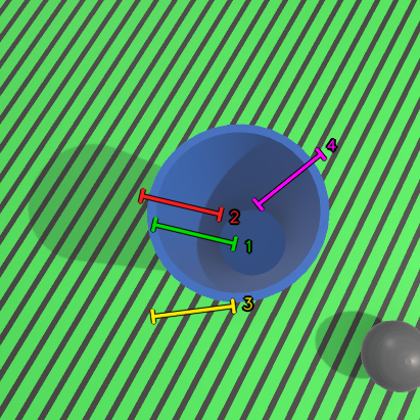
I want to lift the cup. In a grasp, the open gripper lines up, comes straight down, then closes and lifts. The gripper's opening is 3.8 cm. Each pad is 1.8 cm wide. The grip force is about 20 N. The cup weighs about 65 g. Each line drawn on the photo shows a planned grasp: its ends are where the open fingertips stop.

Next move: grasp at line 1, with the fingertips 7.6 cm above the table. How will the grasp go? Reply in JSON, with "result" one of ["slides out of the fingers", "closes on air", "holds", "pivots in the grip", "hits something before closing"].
{"result": "holds"}
